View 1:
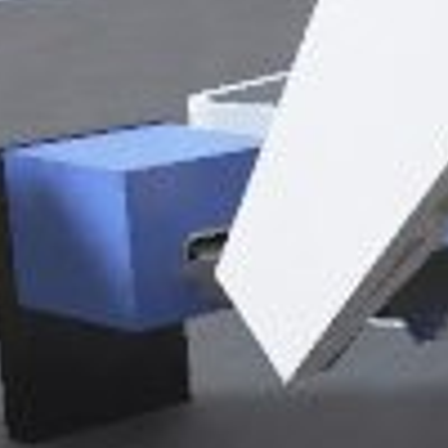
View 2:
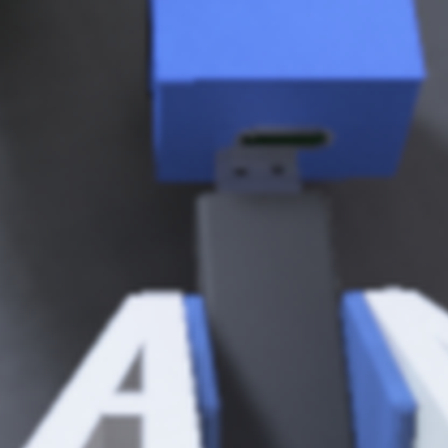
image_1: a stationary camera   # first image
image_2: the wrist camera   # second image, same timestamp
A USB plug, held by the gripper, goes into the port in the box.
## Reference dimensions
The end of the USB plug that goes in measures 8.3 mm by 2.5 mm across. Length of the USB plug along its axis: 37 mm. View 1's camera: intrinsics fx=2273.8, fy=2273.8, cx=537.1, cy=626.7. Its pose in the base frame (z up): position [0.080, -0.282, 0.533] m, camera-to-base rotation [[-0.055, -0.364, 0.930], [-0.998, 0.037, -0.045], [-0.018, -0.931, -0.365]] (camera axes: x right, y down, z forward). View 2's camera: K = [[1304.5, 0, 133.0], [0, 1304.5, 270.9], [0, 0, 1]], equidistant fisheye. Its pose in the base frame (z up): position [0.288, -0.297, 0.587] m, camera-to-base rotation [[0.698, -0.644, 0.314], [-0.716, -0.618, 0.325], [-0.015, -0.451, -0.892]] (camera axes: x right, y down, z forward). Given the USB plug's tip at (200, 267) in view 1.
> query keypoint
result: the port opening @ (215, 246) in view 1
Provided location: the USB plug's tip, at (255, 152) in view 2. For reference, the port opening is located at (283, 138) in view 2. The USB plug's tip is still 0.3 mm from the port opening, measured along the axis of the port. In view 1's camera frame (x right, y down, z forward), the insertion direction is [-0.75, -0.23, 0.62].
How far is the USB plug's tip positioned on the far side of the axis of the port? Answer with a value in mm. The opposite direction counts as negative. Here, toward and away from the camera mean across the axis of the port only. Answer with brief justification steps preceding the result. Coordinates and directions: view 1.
View 1: tip at (200, 267), port at (215, 246)
View 2: tip at (255, 152), port at (283, 138)
Let g be the gap along the axis, d the offset away from view 1's camera, and s the offset downward in view 1
s ≈ 2.8 mm
In view 1 it looks -1.3 mm out along the axis: 0.66 g + 0.75 d - 0.01 s = -1.3
In view 2 it looks -3.0 mm across the axis (right is positive): 0.9 d - 0.43 s = -3.0
Solving: g = 0.3 mm, d = -2.0 mm
=> -2.0
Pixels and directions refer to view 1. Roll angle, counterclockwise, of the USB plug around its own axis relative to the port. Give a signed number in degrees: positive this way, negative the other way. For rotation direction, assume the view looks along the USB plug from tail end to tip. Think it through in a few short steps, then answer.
Across its tip, its midline runs from (199, 257) to (201, 278)
Matched to the port, that would run from (199, 257) to (201, 278)
So it's rolled about 0°
=> 0
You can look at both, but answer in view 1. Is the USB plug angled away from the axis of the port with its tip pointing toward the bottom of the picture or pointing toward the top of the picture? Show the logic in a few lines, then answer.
Tip at (200, 267)
30 mm back along its center line: (380, 278)
If it were straight, that would be at (381, 304)
The difference has a component of 24.9 px toward the top of the picture
At about 9.28 px/mm, that's 24.9 / 9.28 = 2.7 mm
Its tail end leans asin(2.7 / 30) = 5° that way, so its tip points toward the bottom of the picture
=> down
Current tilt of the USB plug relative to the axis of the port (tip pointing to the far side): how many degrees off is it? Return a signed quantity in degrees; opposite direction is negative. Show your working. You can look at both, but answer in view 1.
Tip at (200, 267)
30 mm back along its center line: (380, 278)
If it were straight, that would be at (381, 304)
The difference has a component of 4.3 px to the near side
At about 6.46 px/mm, that's 4.3 / 6.46 = 0.7 mm
Its tail end leans asin(0.7 / 30) = 1° that way, so its tip points to the far side
=> 1
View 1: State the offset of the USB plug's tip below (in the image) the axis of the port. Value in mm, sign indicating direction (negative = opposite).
2.8
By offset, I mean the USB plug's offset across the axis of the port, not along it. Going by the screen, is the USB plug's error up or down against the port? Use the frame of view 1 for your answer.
The error is down on the screen.
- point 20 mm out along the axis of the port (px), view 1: (333, 269)
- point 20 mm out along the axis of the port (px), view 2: (299, 321)
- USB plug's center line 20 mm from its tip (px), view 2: (271, 324)
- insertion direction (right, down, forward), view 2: [-0.02, -0.89, 0.45]
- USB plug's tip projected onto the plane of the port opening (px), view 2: (255, 150)
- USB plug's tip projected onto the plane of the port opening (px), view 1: (199, 267)
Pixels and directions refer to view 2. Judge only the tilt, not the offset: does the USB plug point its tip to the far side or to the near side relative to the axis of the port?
far side
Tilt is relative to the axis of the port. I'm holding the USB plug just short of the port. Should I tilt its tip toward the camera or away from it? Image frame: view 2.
Toward the camera.
